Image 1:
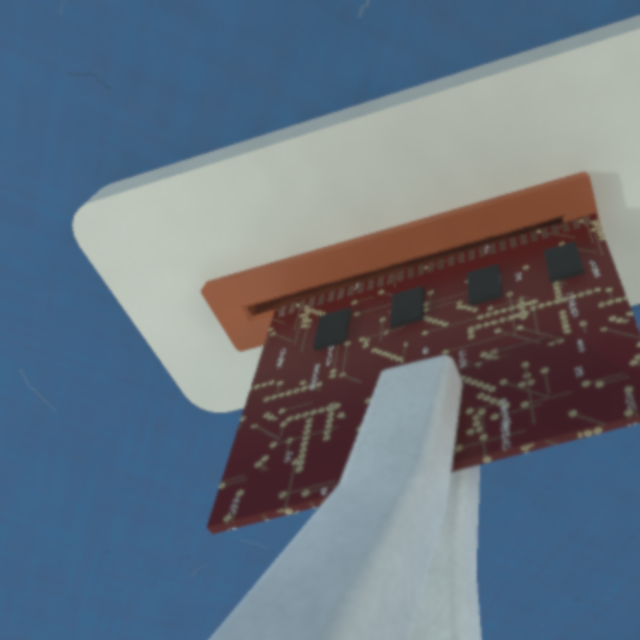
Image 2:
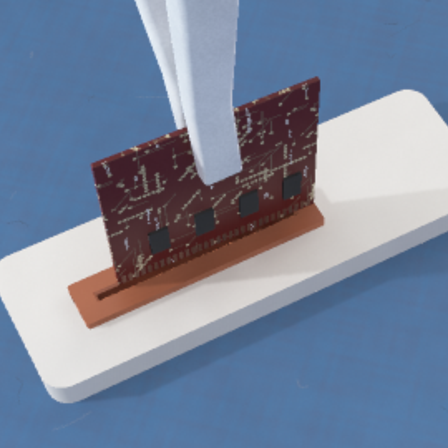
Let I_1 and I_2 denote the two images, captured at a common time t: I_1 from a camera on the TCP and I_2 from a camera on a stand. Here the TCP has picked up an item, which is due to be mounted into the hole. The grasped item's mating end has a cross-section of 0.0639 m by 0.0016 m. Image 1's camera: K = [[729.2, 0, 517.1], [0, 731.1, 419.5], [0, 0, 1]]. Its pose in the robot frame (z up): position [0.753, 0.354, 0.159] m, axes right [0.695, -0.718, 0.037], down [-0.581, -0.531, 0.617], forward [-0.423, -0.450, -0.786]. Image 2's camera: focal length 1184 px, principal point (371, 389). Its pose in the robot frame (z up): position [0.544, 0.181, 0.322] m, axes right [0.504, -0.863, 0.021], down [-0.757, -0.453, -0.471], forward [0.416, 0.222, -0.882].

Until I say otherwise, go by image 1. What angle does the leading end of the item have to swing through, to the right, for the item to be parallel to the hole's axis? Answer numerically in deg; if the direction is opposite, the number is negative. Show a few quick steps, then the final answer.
Leading end at (432, 264)
20 mm back along its center line: (431, 322)
If it were straight, that would be at (426, 318)
The difference has a component of 6.4 px to the right
At about 5.99 px/mm, that's 6.4 / 5.99 = 1.1 mm
Its back end leans asin(1.1 / 20) = 3° that way, so its leading end points to the left
Answer: 3
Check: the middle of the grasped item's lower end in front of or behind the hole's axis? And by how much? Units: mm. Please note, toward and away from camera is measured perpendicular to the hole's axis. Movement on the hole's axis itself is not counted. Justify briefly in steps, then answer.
Image 1: leading end at (432, 264), hole at (401, 270)
Image 2: leading end at (217, 241), hole at (198, 252)
Let g be the gap along the axis, d the offset away from image 1's camera, and s the offset to the right in image 1
s ≈ 5.7 mm
In image 1 it looks -2.3 mm out along the axis: 0.46 g + 0.89 d - 0.04 s = -2.3
In image 2 it looks 2.1 mm out along the axis: 0.58 g - 0.8 d - 0.17 s = 2.1
Solving: g = 1.2 mm, d = -3.0 mm
Answer: 3.0 mm in front
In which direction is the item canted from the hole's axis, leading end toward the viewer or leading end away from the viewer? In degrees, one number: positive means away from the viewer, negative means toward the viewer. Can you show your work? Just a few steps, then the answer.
If it were straight, the item would be seen about 26° from end-on
It's seen about 29° from end-on
Its back end leans 29 - 26 = 3° away from the viewer, so its leading end points toward the viewer
Answer: -3
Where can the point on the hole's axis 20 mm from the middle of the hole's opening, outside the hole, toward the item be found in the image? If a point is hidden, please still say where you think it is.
(390, 323)
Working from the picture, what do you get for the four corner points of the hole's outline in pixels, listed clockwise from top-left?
(248, 308), (559, 219), (562, 230), (254, 317)
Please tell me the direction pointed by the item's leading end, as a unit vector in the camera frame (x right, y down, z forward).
[-0.08, -0.65, 0.75]
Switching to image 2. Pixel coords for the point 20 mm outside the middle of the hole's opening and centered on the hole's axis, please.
(190, 211)
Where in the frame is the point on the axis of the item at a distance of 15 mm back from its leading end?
(215, 212)
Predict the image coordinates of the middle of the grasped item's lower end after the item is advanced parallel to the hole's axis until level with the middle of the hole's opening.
(218, 243)
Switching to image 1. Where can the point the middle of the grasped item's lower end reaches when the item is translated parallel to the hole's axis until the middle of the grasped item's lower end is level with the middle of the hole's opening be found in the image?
(433, 262)
